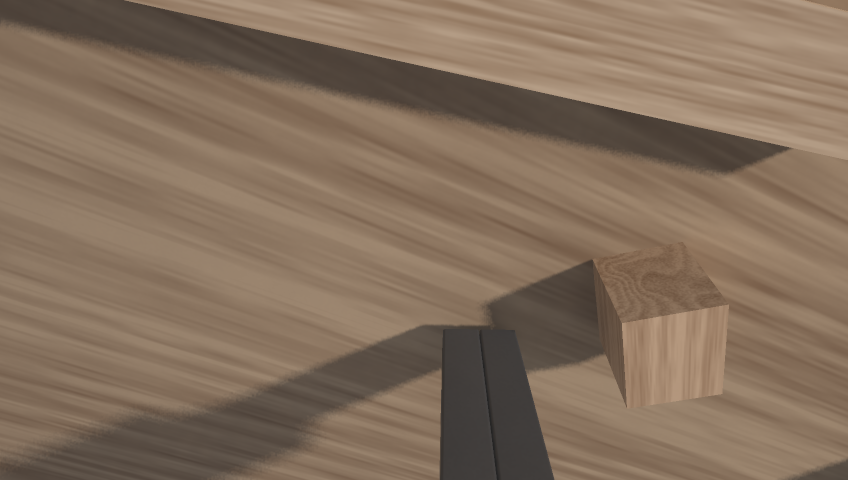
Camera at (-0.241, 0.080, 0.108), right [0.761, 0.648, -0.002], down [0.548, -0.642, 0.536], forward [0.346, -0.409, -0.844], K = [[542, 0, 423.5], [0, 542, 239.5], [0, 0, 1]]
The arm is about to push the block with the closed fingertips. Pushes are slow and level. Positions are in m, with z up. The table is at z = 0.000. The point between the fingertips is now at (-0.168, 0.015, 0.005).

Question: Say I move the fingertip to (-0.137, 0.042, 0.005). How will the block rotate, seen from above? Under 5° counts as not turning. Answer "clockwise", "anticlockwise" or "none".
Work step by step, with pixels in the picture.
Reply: The push goes from (478, 342) to (639, 341).
In the picture, it goes mostly right.
The center of mass is at (655, 324). Projected to the push's height, it's at (645, 306).
The push's line passes below the center of mass.
Pushing right, below the center of mass, turns it counterclockwise.
Answer: anticlockwise

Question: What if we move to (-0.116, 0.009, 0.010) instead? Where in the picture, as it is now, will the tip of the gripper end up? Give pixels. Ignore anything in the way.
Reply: (595, 454)

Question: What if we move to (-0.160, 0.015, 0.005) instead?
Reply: (500, 357)
